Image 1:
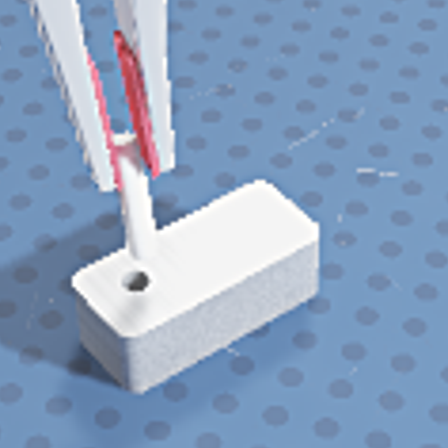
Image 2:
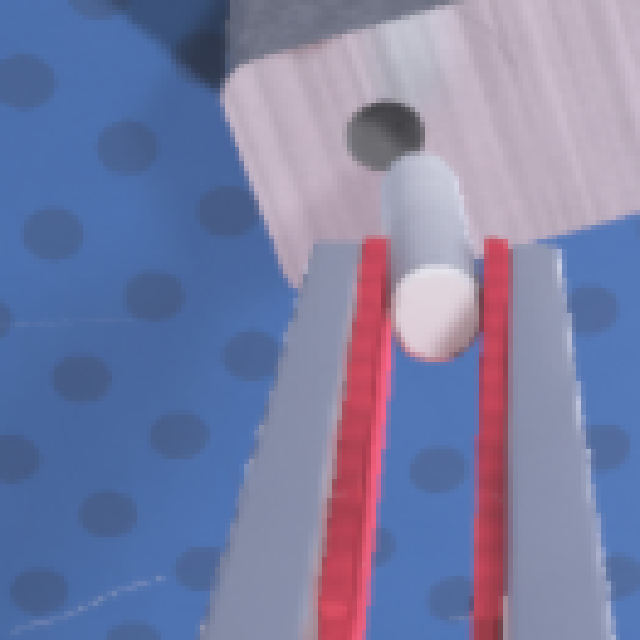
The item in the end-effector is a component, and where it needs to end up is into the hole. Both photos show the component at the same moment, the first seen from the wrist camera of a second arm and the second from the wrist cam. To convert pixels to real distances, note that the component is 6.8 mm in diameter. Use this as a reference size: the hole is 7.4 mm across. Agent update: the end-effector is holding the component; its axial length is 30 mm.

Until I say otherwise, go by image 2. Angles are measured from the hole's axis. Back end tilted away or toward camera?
toward
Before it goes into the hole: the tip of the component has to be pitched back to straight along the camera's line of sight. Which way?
Toward the lens
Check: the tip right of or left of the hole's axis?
Right
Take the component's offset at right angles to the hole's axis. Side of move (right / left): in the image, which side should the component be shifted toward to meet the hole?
Left
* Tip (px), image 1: (144, 255)
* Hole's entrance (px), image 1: (135, 281)
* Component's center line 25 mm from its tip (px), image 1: (126, 158)
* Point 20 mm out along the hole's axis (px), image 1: (130, 220)
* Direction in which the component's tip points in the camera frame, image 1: [0.12, 0.86, 0.50]
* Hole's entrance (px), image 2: (385, 136)
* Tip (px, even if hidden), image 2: (419, 190)
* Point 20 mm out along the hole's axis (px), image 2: (394, 279)
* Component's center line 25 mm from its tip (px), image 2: (433, 291)
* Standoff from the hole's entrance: 8 mm
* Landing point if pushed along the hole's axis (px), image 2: (414, 137)
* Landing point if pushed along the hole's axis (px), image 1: (146, 278)
